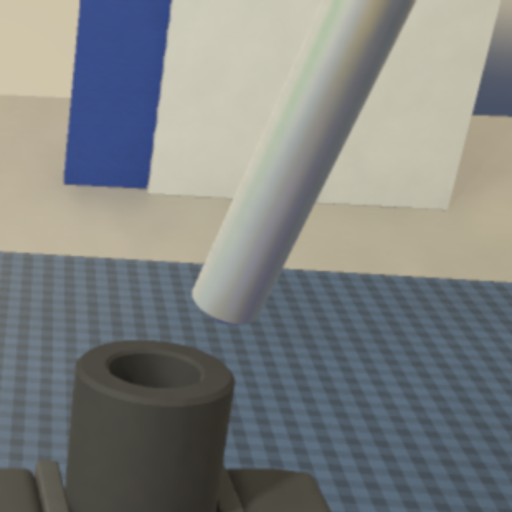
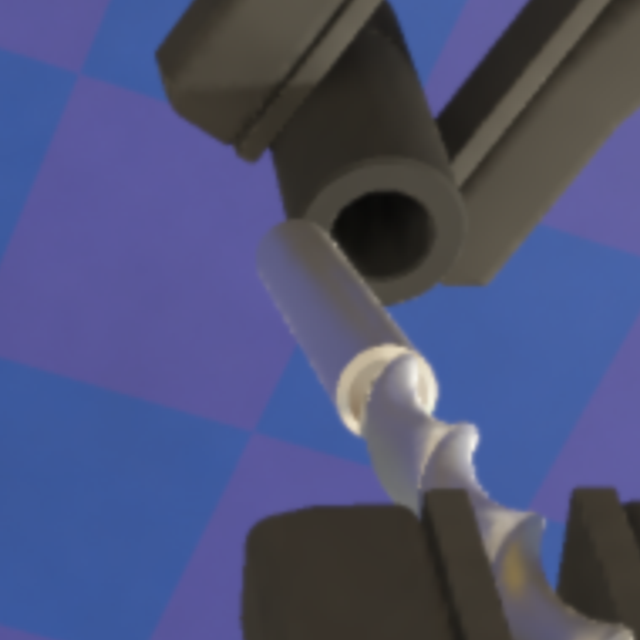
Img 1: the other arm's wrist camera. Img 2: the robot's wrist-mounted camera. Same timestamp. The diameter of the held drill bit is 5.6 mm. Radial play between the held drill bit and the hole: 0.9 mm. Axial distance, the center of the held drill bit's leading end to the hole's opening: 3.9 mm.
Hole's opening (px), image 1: [154, 367]
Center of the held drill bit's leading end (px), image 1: [223, 308]
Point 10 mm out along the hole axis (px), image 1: [168, 249]
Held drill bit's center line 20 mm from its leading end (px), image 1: [328, 84]
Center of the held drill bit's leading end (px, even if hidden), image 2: [294, 256]
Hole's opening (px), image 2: [381, 236]
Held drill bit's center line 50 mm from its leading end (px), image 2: [439, 473]
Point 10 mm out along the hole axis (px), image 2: [403, 310]
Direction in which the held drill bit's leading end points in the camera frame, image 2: [-0.03, -0.26, 0.96]
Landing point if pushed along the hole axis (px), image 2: [287, 228]
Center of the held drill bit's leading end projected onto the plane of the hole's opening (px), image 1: [217, 351]
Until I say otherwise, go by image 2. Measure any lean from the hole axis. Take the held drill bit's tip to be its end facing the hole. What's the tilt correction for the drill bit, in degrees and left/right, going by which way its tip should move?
6° right
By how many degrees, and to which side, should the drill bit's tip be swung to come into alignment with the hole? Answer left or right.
6 degrees, right
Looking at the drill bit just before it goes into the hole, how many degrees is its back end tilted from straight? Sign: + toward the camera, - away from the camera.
+18°
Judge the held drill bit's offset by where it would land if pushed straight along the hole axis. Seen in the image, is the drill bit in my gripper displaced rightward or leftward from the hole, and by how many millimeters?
Leftward, 6.3 mm
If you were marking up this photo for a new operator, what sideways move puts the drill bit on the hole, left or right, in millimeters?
Right, 6.3 mm
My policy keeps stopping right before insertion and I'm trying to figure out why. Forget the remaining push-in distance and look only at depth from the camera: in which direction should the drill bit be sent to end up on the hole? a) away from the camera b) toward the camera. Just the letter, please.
a
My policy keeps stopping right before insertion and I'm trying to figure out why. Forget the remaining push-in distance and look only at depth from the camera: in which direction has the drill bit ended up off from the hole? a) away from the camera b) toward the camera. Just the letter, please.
b
